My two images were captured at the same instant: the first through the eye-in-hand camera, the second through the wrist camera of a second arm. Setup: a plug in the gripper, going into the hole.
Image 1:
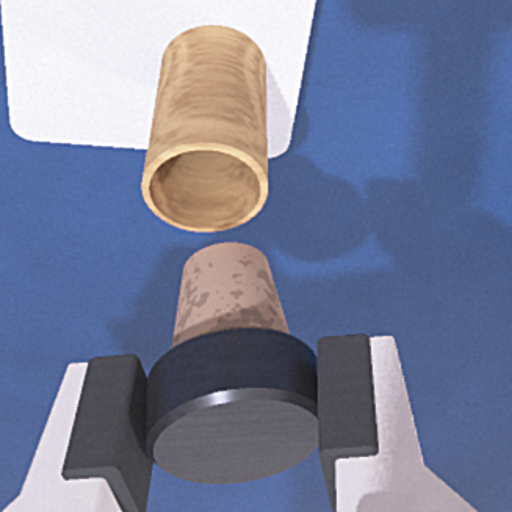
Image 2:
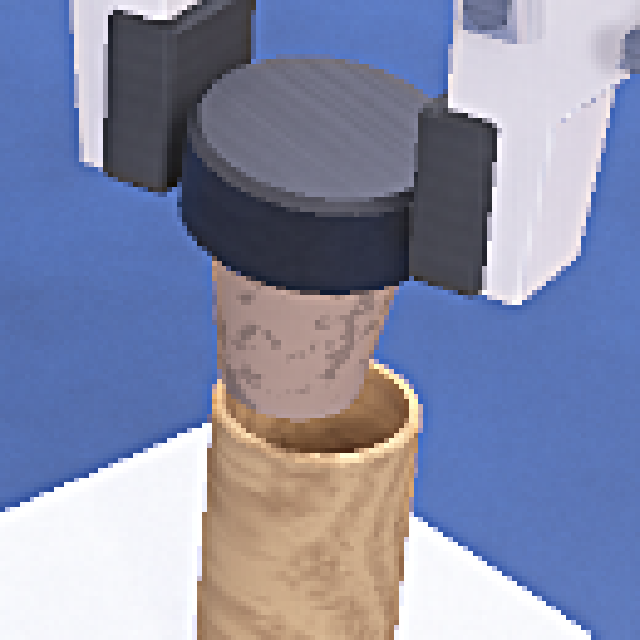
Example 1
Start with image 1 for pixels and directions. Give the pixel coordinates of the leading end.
[226, 269]
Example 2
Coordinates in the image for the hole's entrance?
[205, 190]
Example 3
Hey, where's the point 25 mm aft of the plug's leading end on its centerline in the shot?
[236, 416]
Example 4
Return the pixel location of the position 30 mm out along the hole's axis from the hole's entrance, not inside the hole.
[193, 349]
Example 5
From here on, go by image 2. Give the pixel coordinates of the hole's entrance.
[316, 402]
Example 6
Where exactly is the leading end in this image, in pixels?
[290, 374]
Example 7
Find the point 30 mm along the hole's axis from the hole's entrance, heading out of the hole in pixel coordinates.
[341, 139]
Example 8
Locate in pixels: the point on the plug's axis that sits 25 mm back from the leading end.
[320, 160]
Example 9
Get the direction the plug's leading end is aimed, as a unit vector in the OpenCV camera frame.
[-0.09, 0.81, 0.59]
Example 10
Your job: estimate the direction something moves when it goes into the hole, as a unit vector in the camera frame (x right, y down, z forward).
[-0.05, 0.86, 0.51]
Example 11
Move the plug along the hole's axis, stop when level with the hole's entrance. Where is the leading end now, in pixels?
[283, 451]
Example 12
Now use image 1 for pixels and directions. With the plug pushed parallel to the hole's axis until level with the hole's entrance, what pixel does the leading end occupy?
[227, 228]
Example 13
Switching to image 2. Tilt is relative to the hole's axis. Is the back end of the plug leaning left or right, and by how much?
Right, 3°
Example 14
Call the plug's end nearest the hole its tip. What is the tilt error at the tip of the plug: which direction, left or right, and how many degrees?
Left, 3°
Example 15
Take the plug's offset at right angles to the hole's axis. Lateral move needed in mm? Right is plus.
2.8 mm
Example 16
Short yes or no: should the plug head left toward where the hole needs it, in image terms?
No
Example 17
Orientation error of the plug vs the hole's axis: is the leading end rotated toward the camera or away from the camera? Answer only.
away
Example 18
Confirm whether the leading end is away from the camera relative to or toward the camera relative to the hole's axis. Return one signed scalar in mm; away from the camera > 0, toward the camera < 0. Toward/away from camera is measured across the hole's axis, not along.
-9.4
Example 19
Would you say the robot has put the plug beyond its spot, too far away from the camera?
No
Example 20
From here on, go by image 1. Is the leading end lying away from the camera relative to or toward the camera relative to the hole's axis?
away
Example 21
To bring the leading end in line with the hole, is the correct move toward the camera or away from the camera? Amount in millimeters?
toward, 8.9 mm
